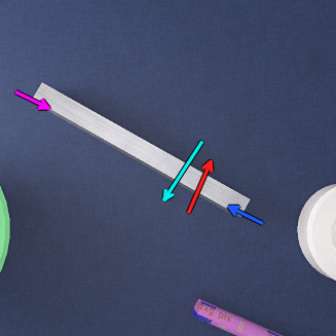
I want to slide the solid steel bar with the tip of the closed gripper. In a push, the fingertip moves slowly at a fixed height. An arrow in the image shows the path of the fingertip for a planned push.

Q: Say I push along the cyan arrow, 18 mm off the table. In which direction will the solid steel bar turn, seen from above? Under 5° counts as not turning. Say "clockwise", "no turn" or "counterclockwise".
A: clockwise
